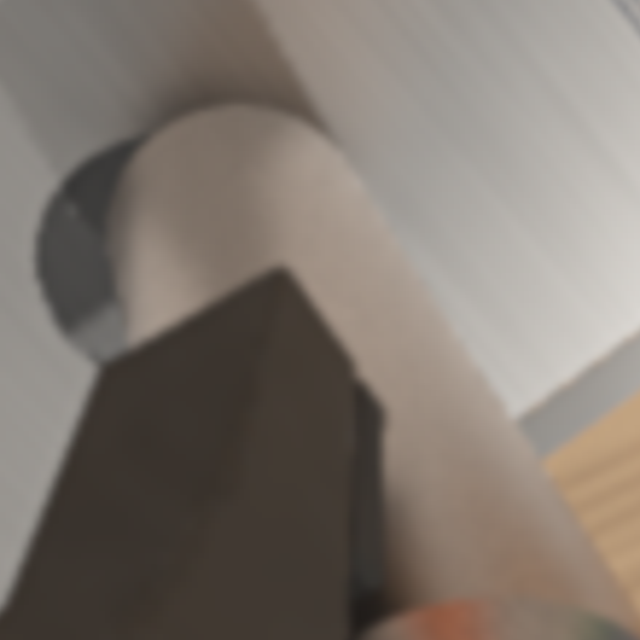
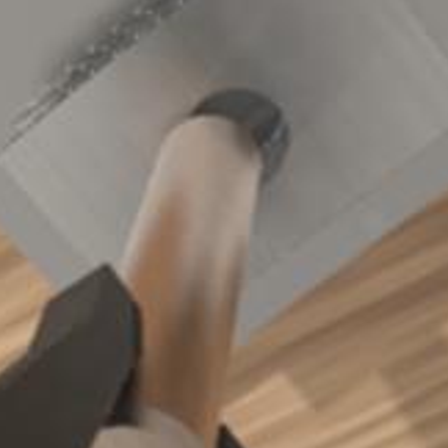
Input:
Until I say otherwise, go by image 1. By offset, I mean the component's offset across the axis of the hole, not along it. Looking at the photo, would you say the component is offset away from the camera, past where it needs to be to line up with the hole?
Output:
No
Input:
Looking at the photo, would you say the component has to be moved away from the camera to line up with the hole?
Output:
Yes
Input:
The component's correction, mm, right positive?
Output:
-4.9 mm
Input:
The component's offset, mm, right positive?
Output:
4.9 mm
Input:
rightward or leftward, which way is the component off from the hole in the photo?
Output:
rightward
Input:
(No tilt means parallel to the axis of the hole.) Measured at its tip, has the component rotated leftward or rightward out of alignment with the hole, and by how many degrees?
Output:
Leftward, 5.1°
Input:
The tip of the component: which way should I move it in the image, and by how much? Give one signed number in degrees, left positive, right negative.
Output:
-5.1°
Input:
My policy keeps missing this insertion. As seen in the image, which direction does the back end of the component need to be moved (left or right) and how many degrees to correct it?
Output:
Left, 5.1 degrees
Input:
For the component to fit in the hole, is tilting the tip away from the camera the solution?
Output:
No
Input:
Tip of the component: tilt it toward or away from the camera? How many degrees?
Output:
Toward, 7.0°
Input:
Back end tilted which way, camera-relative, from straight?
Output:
Toward the camera.
